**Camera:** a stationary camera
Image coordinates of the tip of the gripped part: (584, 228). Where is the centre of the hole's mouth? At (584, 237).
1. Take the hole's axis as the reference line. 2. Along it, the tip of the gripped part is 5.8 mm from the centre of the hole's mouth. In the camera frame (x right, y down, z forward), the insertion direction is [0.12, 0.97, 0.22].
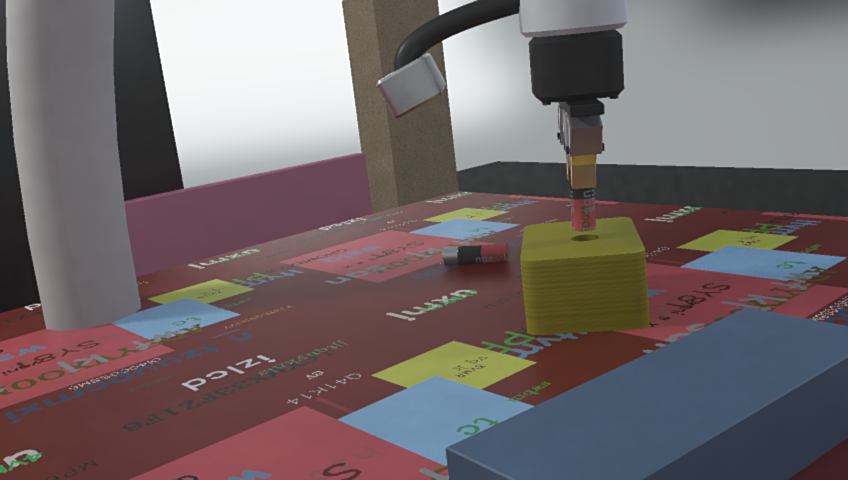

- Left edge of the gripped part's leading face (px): (572, 229)
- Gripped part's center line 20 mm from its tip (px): (582, 196)
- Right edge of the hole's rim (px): (598, 236)
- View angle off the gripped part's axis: 77 degrees
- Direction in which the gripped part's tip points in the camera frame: [0.10, 0.97, 0.22]
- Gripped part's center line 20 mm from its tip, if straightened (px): (581, 196)
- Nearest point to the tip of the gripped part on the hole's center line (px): (583, 228)
